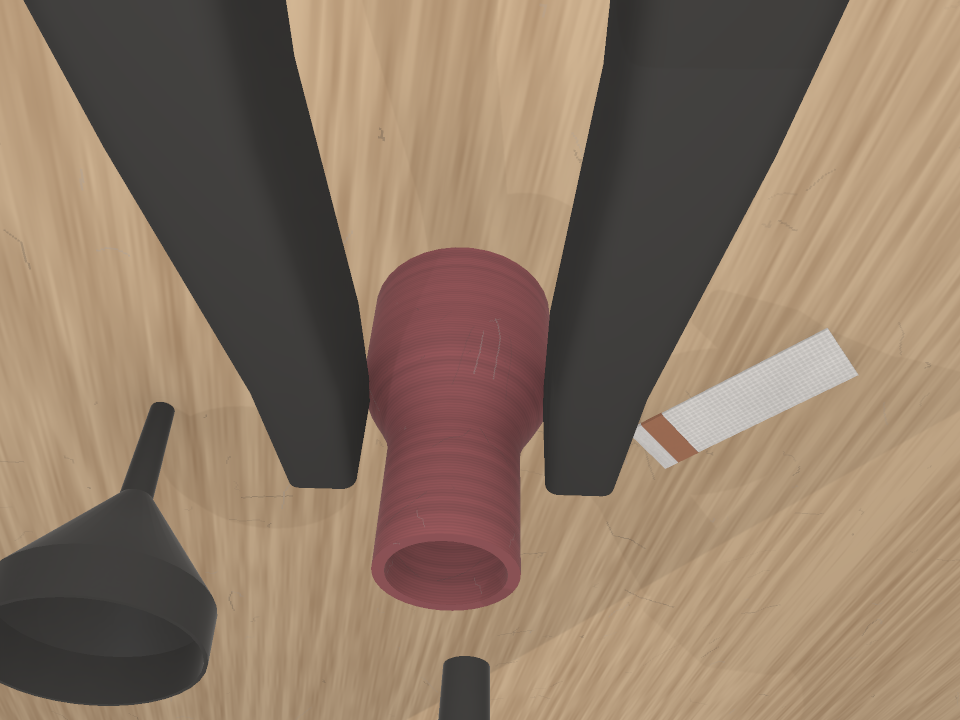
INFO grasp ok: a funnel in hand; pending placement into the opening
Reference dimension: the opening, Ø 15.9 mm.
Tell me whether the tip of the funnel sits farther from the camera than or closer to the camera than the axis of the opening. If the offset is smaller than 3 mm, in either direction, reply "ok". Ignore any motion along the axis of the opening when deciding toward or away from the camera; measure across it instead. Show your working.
Tip at x=466, y=666, opening at x=445, y=574
Gap along the axis ≈ 11.5 mm
Pushed straight in, it lands at x=470, y=579
Its miss has a component of 3.7 px farther from the camera
Scale that way ≈ 3.98 px/mm
Offset = 3.7 / 3.98 = 0.9 mm
Final answer: ok
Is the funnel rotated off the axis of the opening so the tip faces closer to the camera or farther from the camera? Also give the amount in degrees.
0°
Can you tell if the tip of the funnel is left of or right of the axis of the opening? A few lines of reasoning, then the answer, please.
Tip at x=466, y=666, opening at x=445, y=574
Gap along the axis ≈ 11.5 mm
Pushed straight in, it lands at x=470, y=579
Its miss has a component of 24.3 px right
Scale that way ≈ 7.8 px/mm
Offset = 24.3 / 7.8 = 3.1 mm
Final answer: right
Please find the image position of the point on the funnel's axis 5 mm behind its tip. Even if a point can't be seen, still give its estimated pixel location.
x=464, y=708
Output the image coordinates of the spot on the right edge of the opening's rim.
x=507, y=577
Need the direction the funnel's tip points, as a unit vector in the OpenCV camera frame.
[0.03, -0.71, 0.70]
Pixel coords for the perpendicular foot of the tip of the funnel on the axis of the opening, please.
x=440, y=661
